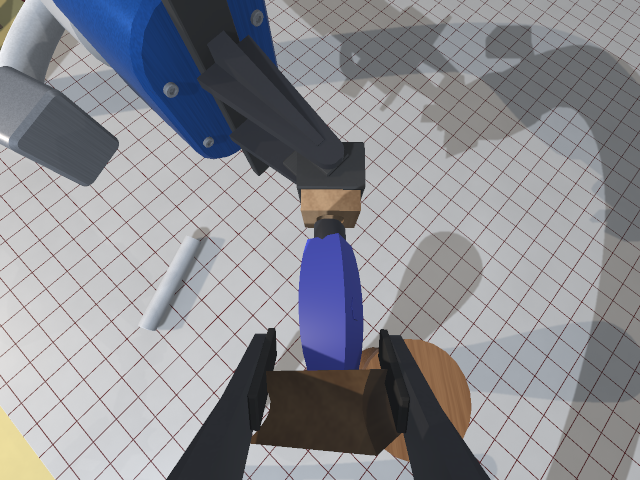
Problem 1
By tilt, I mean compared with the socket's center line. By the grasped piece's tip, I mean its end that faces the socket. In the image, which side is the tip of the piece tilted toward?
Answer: Left
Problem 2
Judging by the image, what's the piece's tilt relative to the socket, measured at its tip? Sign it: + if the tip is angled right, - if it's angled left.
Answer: -1.7°
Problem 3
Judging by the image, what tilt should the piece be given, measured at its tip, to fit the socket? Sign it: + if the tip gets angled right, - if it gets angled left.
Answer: 1.7°
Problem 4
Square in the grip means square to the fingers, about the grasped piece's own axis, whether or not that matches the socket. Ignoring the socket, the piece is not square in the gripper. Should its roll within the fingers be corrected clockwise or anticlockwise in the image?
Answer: Clockwise
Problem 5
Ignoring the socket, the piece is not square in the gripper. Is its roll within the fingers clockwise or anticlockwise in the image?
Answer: Anticlockwise
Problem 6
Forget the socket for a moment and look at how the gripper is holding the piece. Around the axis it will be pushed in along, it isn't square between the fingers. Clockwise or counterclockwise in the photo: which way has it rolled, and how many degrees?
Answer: counterclockwise, 24.2 degrees
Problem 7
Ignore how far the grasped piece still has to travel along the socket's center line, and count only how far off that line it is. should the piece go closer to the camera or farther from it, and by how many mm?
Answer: farther from the camera, 4.6 mm
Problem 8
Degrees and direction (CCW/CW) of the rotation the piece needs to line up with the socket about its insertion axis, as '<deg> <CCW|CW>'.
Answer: 24.1 CW
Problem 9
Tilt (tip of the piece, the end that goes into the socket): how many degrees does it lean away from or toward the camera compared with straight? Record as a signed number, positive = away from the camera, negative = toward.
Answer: 11.2°
